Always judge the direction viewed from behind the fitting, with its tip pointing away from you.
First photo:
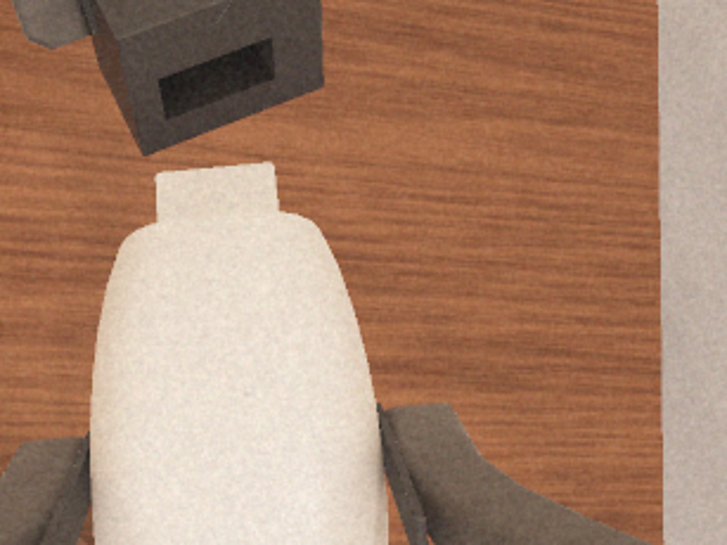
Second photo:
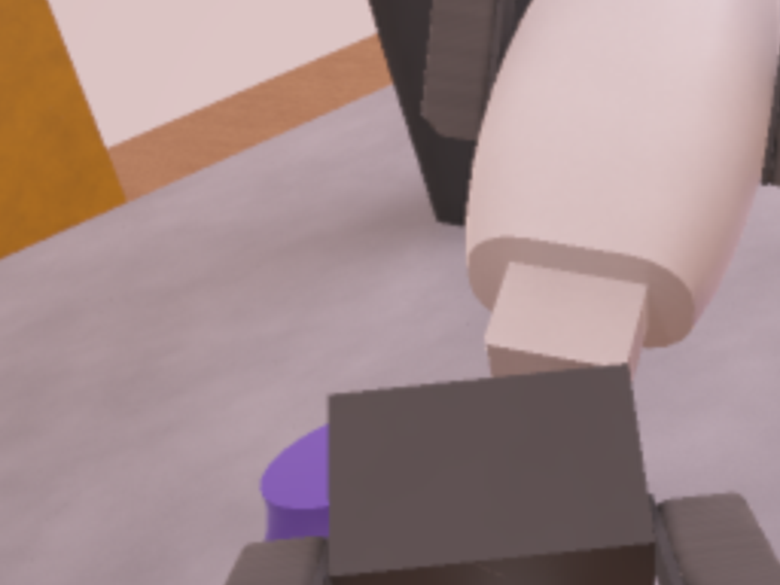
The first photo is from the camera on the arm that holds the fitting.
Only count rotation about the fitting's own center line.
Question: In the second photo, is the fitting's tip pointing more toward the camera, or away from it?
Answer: toward
